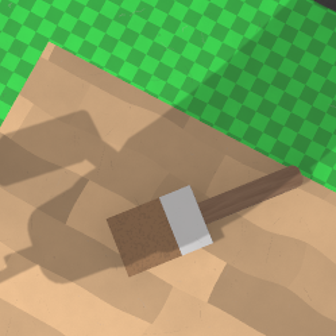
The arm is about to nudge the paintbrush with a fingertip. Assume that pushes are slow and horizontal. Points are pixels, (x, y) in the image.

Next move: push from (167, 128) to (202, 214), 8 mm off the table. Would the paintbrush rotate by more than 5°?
Yes.
